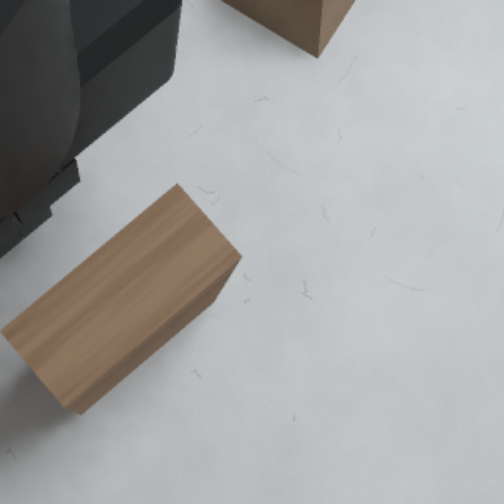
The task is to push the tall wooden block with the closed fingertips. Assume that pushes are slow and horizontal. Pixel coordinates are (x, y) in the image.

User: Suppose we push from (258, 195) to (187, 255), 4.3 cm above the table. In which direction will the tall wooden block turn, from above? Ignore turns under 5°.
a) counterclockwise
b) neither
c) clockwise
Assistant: b
